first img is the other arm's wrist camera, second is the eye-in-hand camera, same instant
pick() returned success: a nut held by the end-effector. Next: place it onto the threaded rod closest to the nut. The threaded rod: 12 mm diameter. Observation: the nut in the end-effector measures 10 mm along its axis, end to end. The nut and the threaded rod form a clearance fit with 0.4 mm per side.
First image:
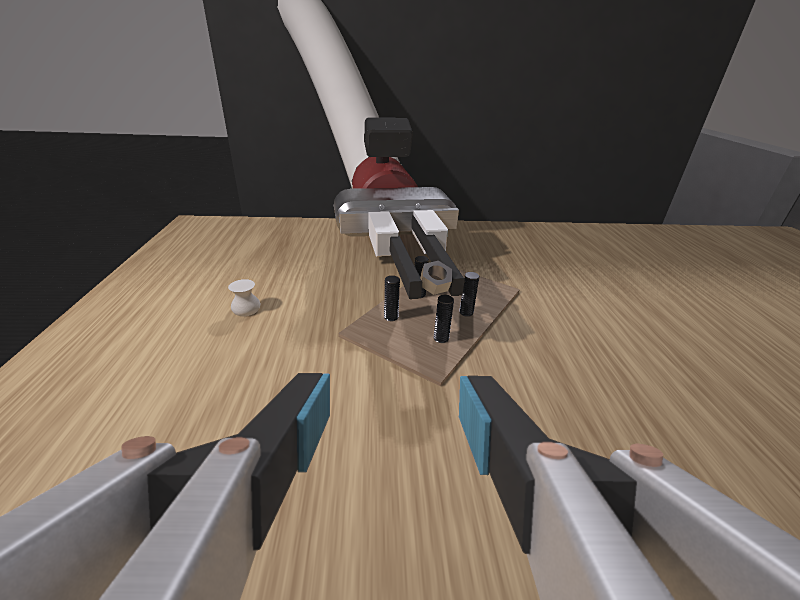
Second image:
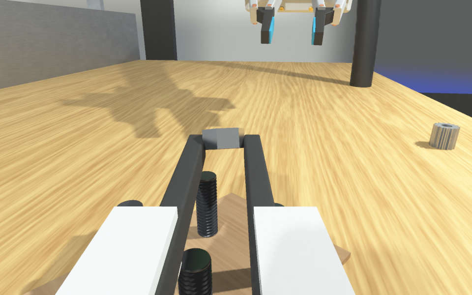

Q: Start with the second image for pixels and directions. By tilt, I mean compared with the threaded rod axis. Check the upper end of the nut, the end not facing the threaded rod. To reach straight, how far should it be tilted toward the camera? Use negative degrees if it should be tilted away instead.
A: 21°
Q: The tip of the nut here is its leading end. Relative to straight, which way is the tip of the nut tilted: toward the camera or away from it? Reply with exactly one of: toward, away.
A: toward
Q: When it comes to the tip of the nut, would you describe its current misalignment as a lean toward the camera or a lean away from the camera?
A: Toward
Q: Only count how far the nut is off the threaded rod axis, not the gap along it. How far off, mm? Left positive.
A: -10.3 mm
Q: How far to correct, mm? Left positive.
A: 10.3 mm
